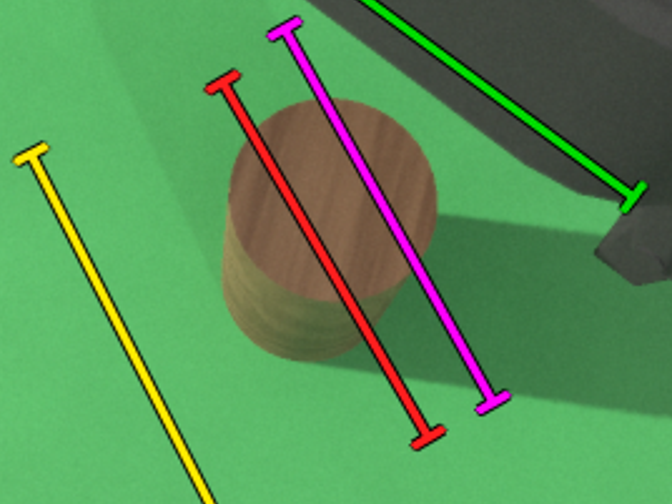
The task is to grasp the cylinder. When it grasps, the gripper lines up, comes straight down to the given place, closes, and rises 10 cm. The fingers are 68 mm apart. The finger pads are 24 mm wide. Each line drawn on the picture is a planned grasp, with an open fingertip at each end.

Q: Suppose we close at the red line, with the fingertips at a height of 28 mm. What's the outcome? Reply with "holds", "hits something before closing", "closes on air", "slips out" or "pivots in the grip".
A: holds
